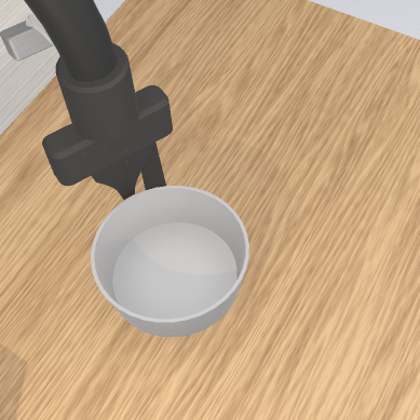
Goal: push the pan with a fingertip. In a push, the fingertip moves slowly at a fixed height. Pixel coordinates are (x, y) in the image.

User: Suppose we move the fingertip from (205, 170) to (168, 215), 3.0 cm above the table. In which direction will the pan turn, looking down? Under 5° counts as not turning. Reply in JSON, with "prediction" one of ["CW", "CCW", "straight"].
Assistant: {"prediction": "CCW"}
